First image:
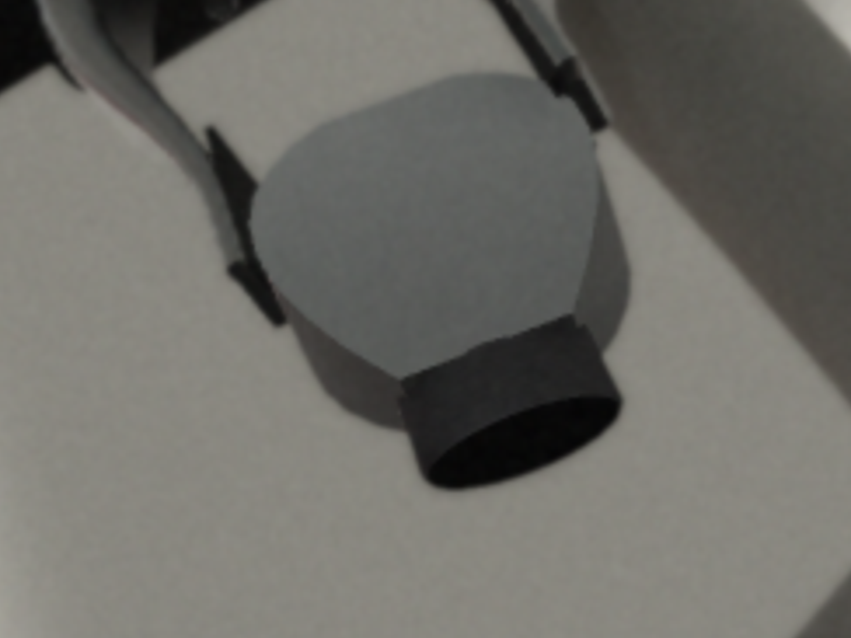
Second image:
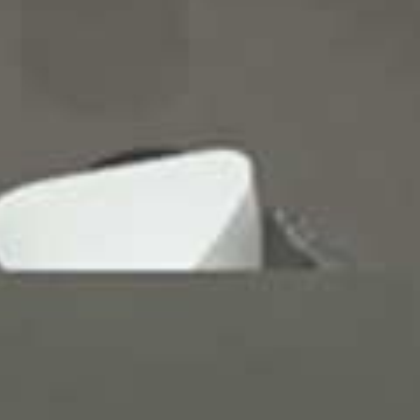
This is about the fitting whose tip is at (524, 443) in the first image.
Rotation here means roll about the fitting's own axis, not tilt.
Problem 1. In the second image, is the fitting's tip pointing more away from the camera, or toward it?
Away
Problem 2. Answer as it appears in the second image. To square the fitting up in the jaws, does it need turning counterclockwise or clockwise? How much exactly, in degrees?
Clockwise, 11 degrees
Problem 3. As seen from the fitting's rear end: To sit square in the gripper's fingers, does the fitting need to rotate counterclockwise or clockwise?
Clockwise
